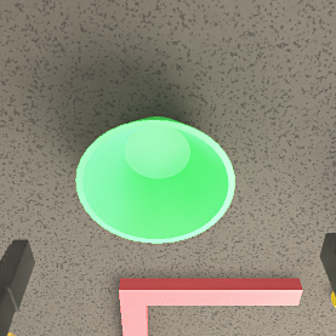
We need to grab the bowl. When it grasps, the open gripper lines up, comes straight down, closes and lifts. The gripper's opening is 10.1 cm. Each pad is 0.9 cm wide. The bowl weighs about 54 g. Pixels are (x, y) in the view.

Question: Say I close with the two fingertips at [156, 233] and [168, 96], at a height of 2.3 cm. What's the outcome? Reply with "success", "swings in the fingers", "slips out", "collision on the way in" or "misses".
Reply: success
